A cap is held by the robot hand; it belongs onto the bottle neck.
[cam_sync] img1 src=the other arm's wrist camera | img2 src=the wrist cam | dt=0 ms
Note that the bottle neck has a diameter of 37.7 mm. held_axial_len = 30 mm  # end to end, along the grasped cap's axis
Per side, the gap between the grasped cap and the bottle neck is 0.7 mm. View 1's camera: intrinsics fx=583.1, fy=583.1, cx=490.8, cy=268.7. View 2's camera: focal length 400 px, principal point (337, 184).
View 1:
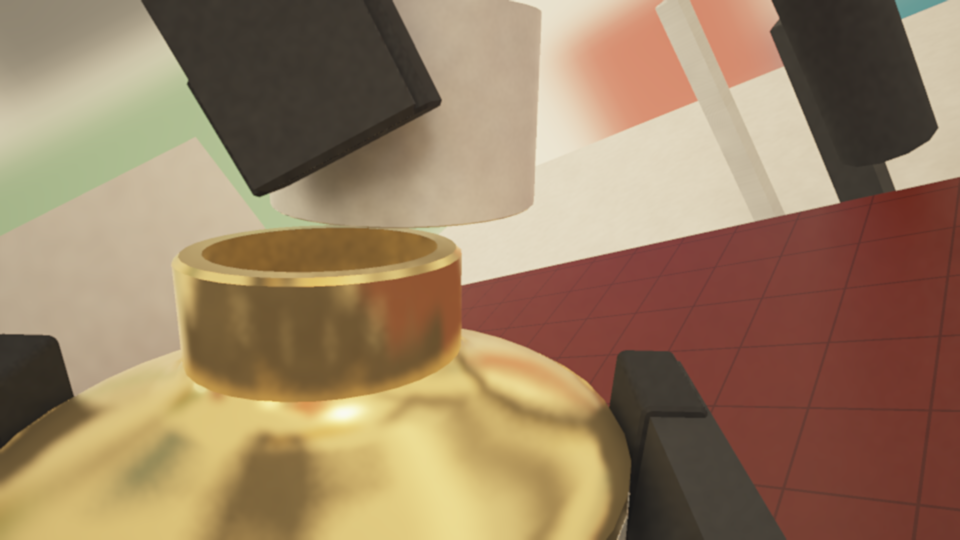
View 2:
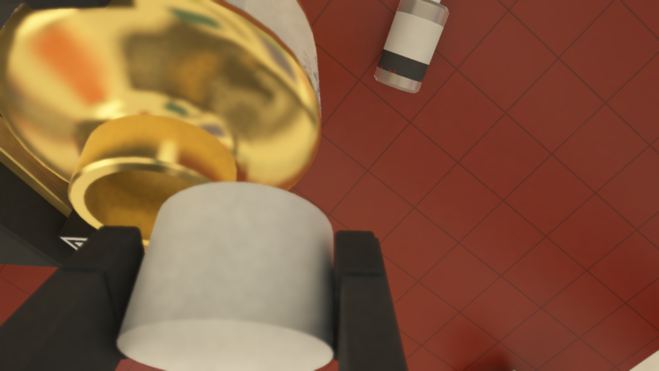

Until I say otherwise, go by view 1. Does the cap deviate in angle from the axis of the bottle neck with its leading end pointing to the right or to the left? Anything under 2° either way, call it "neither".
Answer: neither

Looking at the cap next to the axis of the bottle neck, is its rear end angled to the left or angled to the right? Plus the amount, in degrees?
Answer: 0.8° left

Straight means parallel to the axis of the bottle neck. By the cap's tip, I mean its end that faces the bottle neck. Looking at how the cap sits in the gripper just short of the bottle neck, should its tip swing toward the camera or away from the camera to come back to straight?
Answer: Its tip should swing 4.1° toward the camera.

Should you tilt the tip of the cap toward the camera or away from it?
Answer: toward

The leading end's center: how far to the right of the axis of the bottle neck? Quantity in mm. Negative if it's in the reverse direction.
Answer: 12

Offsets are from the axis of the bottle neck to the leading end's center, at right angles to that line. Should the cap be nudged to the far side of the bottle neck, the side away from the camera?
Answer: No

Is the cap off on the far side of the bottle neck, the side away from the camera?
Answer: Yes
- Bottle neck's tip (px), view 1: (325, 245)
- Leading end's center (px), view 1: (406, 198)
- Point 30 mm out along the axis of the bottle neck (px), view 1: (314, 12)
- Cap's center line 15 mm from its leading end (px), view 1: (404, 109)
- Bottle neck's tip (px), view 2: (154, 210)
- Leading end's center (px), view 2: (248, 233)
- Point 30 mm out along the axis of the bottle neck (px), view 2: (124, 332)
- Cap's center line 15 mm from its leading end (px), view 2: (239, 288)
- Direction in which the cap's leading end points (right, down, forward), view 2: [-0.01, -0.79, 0.61]
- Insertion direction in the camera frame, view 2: [-0.08, -0.79, 0.61]
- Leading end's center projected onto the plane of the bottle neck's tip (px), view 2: (248, 220)
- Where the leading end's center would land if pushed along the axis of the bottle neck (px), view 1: (406, 222)

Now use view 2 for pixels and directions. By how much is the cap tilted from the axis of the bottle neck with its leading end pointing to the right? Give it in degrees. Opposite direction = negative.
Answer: 3.8

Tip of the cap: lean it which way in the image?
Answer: Left

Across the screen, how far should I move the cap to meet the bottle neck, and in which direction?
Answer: 23 mm to the left

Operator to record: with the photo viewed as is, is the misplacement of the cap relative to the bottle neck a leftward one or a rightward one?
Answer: Rightward
